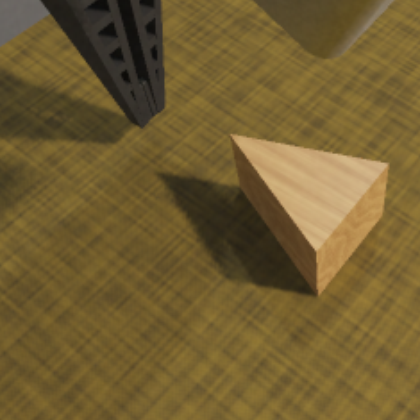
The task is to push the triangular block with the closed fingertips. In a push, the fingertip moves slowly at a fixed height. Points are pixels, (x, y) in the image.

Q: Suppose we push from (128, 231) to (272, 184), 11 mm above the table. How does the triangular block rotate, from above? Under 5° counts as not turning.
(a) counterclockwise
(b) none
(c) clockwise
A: c
